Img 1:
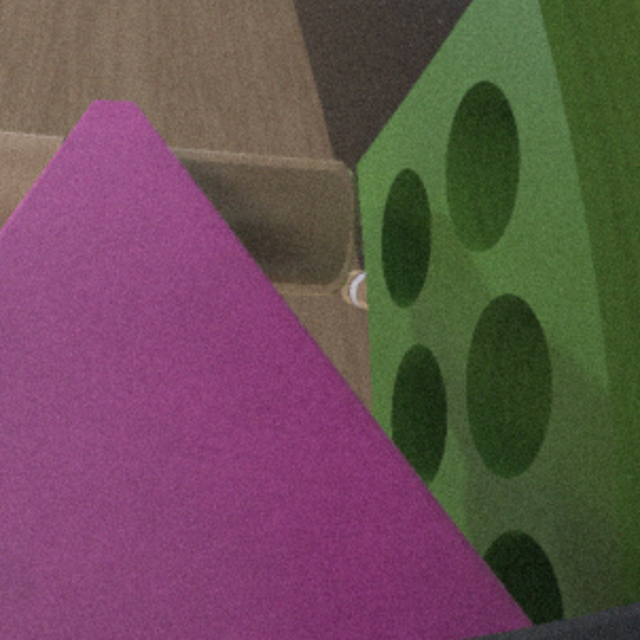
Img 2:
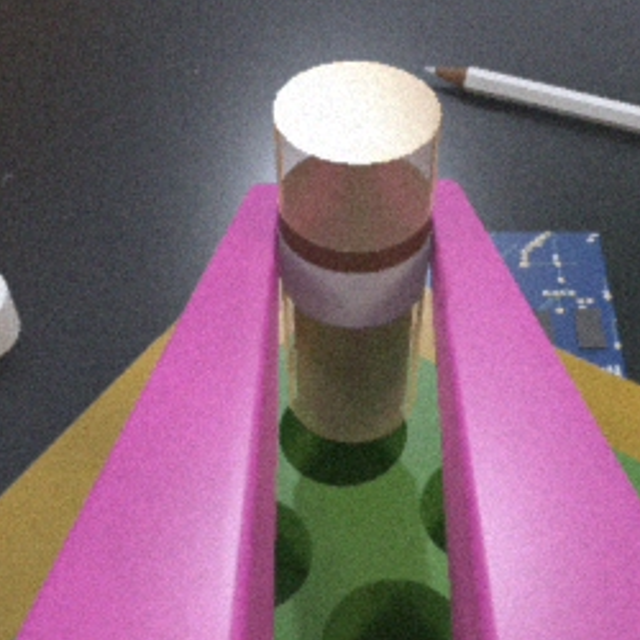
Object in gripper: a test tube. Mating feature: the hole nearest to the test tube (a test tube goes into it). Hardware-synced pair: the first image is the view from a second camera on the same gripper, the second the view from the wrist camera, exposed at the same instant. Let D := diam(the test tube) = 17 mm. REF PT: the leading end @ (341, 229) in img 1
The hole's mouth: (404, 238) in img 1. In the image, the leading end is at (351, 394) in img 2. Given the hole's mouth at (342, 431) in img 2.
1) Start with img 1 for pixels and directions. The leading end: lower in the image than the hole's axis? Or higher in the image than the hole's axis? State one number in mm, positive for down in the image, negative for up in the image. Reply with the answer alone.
-1
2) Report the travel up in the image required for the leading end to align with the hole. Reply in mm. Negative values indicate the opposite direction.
-1
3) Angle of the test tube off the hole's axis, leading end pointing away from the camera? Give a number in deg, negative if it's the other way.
0
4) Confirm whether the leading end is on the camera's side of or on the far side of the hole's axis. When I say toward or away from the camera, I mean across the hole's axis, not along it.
camera's side
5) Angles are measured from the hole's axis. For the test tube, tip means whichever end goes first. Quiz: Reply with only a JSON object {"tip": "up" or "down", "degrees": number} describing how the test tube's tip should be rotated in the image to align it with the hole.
{"tip": "up", "degrees": 2}
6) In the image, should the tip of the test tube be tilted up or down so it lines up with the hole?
up
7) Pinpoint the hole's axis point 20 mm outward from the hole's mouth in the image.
(253, 235)
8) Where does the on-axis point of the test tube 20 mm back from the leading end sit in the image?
(183, 217)
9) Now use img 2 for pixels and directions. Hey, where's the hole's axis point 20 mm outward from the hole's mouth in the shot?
(339, 343)
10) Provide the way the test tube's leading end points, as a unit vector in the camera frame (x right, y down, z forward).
[-0.02, 0.77, 0.63]
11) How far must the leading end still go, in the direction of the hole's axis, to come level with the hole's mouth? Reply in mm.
9 mm
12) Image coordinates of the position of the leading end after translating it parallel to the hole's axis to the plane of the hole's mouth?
(352, 431)
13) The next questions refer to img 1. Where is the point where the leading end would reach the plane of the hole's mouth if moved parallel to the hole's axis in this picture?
(407, 229)
